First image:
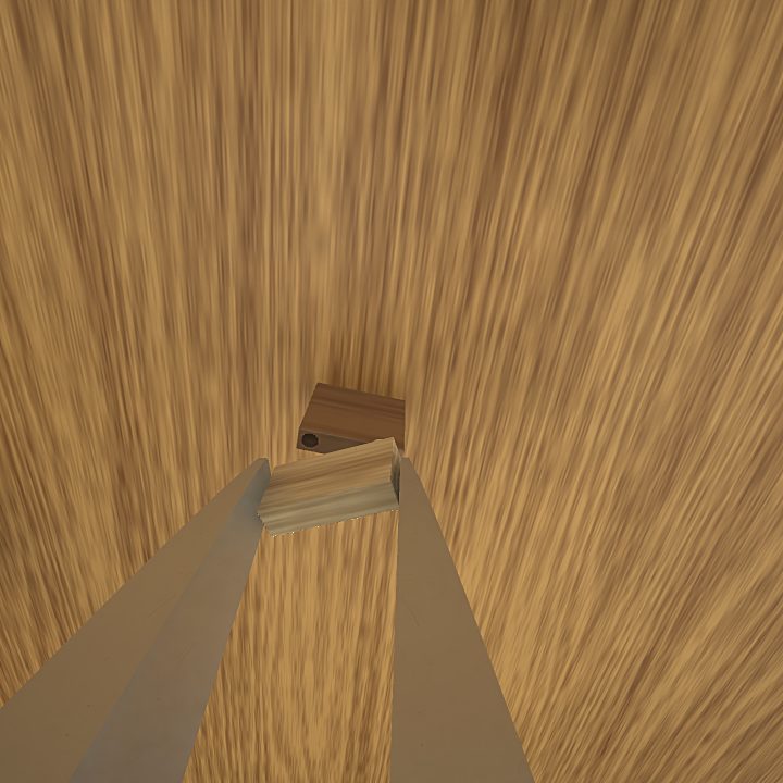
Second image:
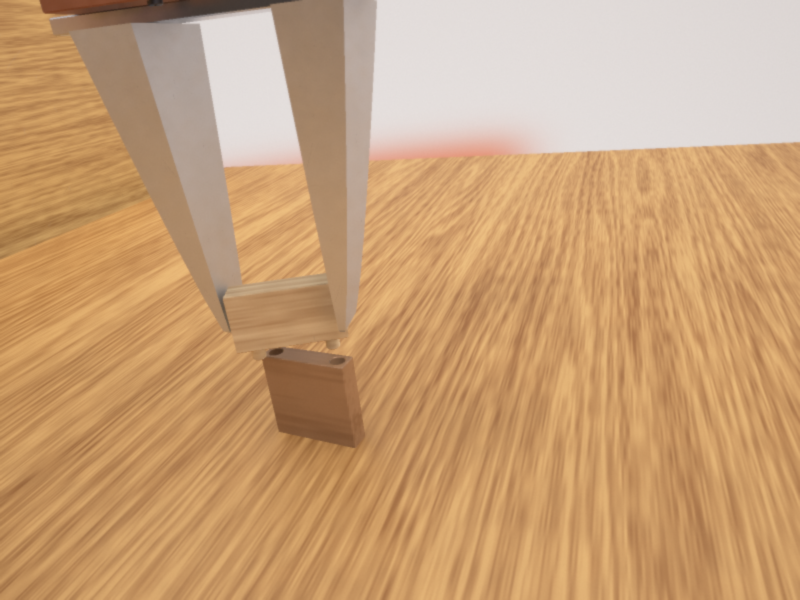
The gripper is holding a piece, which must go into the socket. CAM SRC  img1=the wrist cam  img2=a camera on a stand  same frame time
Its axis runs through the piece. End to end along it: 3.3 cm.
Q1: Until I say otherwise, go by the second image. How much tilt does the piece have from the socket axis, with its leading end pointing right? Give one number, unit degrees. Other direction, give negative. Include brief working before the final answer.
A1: Leading end at (296, 352)
30 mm back along its center line: (283, 290)
If it were straight, that would be at (284, 290)
The difference has a component of 0.4 px left
At about 2.43 px/mm, that's 0.4 / 2.43 = 0.2 mm
Its back end leans asin(0.2 / 30) = 0° that way
So: 0
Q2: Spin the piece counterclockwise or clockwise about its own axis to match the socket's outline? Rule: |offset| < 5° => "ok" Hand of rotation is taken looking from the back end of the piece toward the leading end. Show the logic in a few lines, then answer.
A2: Across its leading end, its midline runs from (253, 358) to (340, 345)
Matched to the socket, that would run from (261, 347) to (334, 357)
So it's rolled about 30° counterclockwise
So: Clockwise
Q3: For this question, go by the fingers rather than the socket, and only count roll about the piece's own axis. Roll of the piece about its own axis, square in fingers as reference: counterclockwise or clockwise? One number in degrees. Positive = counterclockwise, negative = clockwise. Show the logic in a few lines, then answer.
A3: Across its leading end, its midline runs from (253, 358) to (340, 345)
Square in the fingers, that would run from (256, 352) to (338, 352)
So it's rolled about 16° counterclockwise
So: 16
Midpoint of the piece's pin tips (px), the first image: (340, 454)
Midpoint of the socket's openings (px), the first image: (349, 449)
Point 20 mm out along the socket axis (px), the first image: (343, 479)
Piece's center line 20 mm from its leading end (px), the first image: (333, 486)
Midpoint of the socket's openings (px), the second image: (305, 355)
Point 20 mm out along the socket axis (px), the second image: (297, 315)
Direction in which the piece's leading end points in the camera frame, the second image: [0.11, 0.91, 0.40]
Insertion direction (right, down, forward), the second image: [0.11, 0.91, 0.40]
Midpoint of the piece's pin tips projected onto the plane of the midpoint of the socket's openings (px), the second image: (297, 357)
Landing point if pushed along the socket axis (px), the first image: (341, 451)
